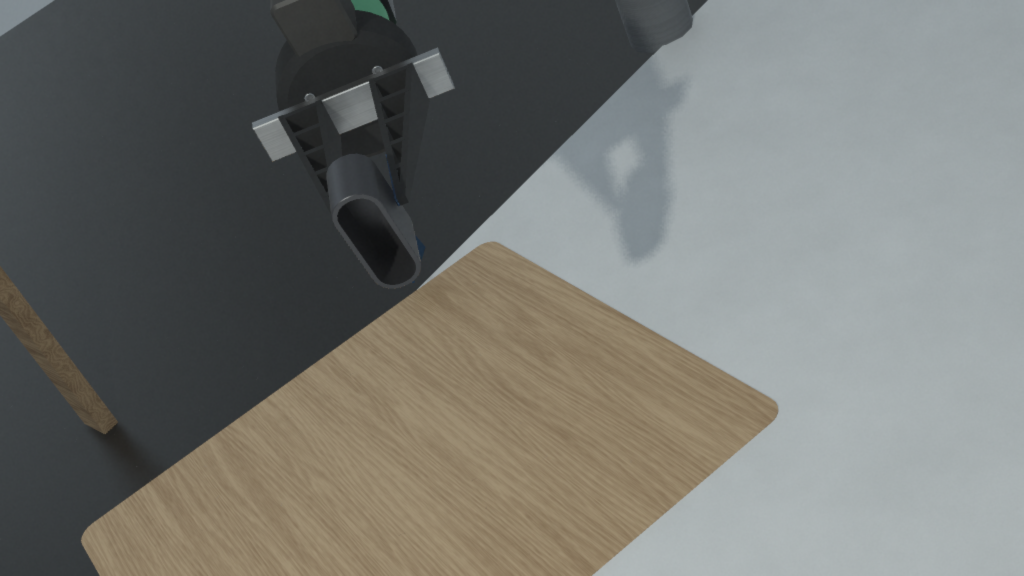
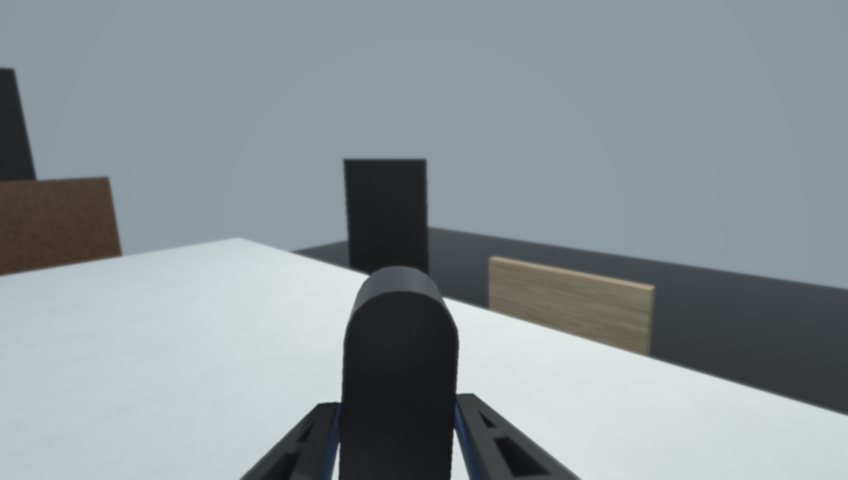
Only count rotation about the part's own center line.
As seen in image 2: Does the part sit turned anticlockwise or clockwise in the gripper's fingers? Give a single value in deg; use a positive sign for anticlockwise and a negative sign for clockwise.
-5
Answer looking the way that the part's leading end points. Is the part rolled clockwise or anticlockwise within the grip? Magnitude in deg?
5 deg clockwise
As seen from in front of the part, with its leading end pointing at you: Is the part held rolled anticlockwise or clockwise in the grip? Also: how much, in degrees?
5 deg anticlockwise
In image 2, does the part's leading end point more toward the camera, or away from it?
Away
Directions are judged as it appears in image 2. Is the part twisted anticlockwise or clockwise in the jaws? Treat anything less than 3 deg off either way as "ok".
Clockwise
